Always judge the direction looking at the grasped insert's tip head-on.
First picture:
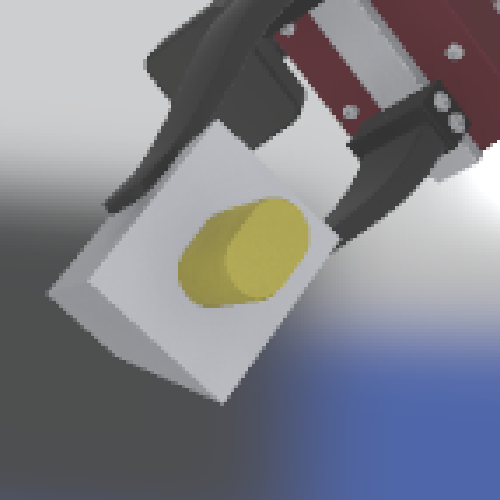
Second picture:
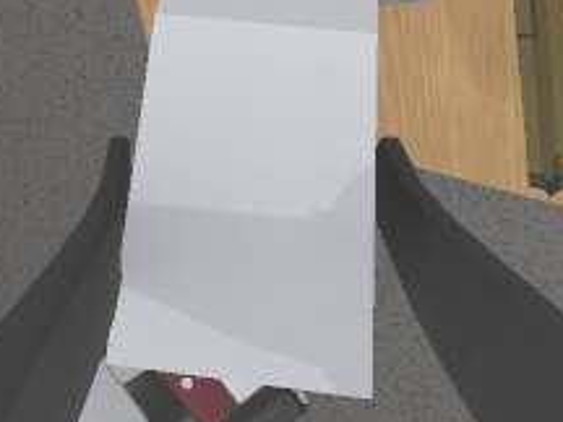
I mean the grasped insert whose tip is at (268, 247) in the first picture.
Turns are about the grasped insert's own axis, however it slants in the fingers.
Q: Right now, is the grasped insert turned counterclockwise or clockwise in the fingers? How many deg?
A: counterclockwise, 8°
